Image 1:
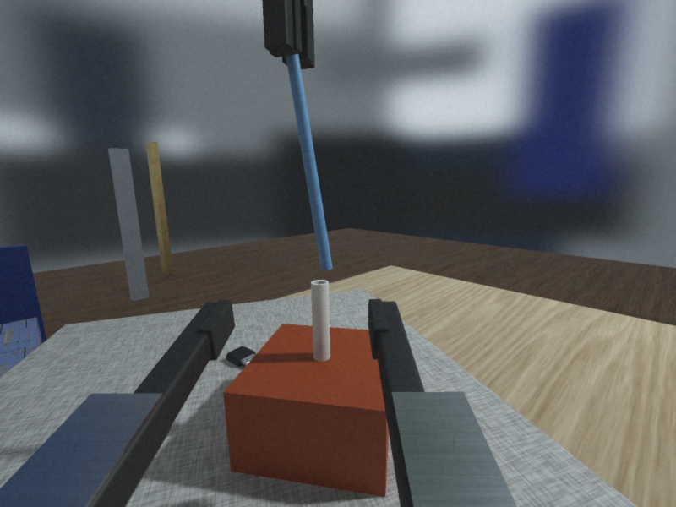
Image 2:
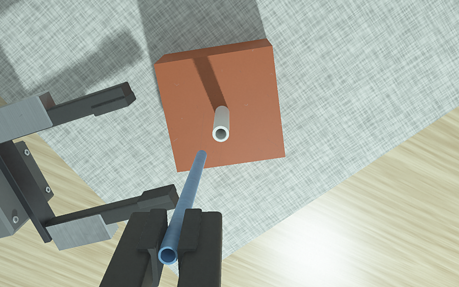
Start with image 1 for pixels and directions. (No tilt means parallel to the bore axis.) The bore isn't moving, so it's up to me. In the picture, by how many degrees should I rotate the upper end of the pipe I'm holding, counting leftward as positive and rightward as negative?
-8°

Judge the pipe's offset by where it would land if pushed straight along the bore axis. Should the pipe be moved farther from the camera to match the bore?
Yes

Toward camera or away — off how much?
15 mm toward the camera.

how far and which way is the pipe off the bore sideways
4 mm right

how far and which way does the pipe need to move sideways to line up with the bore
4 mm left

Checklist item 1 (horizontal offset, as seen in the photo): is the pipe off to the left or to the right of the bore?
Right

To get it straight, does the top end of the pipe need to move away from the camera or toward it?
Toward

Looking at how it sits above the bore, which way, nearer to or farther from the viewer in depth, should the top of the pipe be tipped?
Toward the viewer

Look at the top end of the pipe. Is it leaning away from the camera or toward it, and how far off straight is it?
Away from the camera, 3 degrees
